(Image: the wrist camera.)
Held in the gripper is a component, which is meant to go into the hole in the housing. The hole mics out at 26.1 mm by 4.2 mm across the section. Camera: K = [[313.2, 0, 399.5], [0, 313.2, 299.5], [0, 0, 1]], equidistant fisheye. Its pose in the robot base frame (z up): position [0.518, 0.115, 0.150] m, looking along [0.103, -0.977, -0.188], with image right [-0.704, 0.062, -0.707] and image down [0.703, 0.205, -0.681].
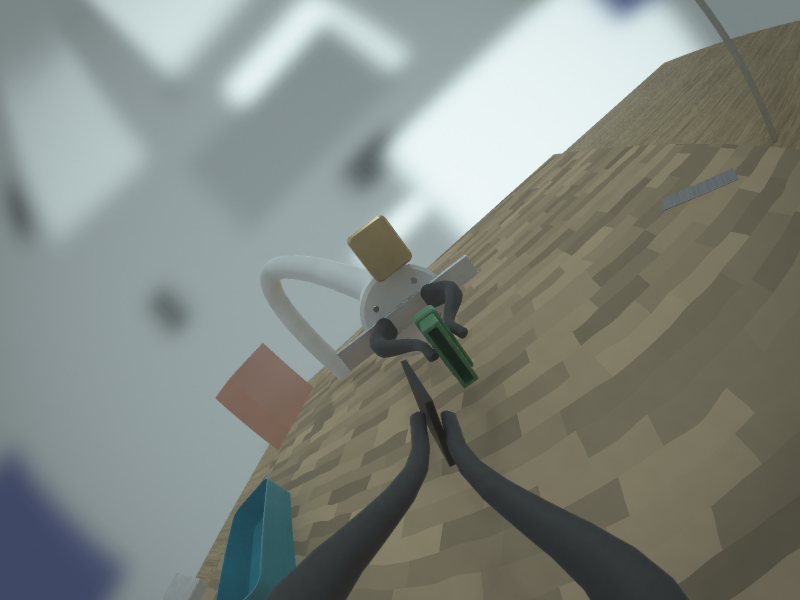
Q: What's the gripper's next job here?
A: Tilt the component's rear end 9 degrees left, pivoting on its leading end. Roll it 16 degrees counterclockwise, as seen from its rear end. Shift the component 16.6 mm right and 4.8 mm to the near side. Then push it straight in.
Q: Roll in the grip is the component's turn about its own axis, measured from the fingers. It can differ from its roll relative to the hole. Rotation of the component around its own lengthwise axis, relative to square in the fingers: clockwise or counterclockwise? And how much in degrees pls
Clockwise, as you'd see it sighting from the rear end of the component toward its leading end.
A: 20 degrees counterclockwise
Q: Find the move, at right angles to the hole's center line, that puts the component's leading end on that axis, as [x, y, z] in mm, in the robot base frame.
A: [-17.0, 0.2, -3.2]
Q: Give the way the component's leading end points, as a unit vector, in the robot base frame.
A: [0.13, -0.99, 0.05]
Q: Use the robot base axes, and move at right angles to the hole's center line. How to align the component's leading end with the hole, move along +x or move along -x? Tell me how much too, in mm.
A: 17.0 mm -x
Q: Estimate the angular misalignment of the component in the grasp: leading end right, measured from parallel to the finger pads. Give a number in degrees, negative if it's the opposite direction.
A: -11
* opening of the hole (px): (451, 356)
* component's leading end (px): (414, 389)
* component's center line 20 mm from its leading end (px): (429, 415)
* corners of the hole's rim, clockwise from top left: (427, 333), (436, 326), (474, 378), (465, 384)
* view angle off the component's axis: 28 degrees
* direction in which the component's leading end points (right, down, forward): [-0.19, -0.14, 0.97]
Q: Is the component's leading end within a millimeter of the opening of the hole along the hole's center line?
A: no
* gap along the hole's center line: 6.3 mm
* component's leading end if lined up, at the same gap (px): (455, 362)
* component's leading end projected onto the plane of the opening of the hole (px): (413, 381)
